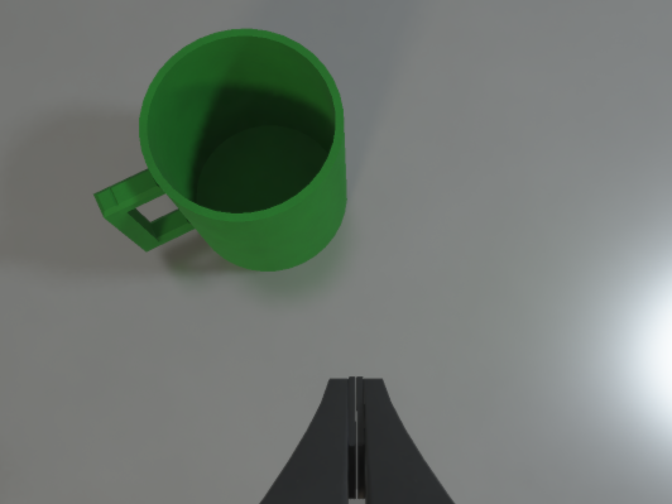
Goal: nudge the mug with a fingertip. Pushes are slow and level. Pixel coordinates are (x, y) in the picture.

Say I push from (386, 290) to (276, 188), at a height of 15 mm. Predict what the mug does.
It slides, and turns counterclockwise by about 15° (seen from above).
